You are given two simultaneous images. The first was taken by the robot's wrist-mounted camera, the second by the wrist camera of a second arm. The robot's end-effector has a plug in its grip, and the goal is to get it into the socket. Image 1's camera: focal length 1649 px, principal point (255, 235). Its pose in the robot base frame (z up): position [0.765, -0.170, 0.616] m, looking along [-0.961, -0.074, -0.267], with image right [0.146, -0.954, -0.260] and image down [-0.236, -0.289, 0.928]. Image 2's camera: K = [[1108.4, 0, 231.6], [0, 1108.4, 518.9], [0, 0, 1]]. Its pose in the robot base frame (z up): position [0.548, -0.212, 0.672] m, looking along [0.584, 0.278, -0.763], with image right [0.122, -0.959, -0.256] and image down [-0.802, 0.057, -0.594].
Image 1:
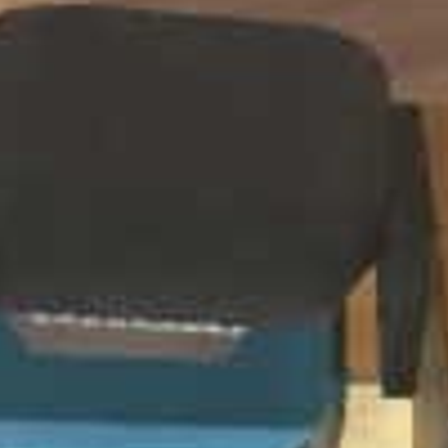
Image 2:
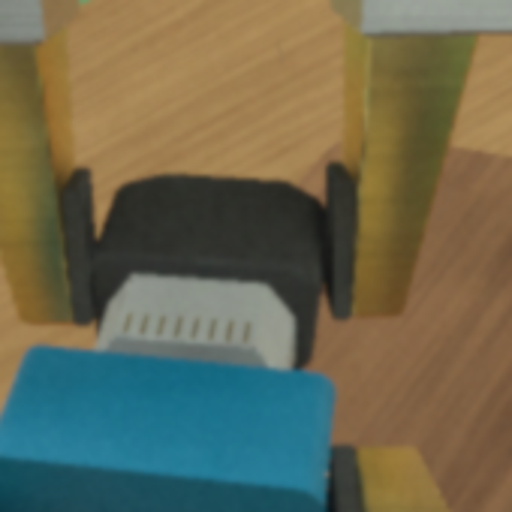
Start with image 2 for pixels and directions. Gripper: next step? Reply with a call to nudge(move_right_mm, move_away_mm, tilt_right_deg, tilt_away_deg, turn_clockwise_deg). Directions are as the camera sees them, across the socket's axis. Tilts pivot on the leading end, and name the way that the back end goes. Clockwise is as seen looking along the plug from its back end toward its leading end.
nudge(0.1, 0.2, 0, 0, -1)
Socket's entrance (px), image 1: (131, 286)
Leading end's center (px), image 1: (141, 257)
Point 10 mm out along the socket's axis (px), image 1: (143, 252)
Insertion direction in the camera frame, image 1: [-0.17, 0.30, 0.94]
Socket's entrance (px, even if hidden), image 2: (172, 438)
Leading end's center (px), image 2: (186, 379)
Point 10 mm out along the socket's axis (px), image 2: (187, 377)
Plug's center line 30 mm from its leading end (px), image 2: (223, 228)
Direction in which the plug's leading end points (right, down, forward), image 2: [-0.14, 0.76, -0.64]
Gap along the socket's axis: 9.3 mm
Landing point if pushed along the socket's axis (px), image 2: (172, 436)
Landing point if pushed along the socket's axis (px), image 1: (131, 289)
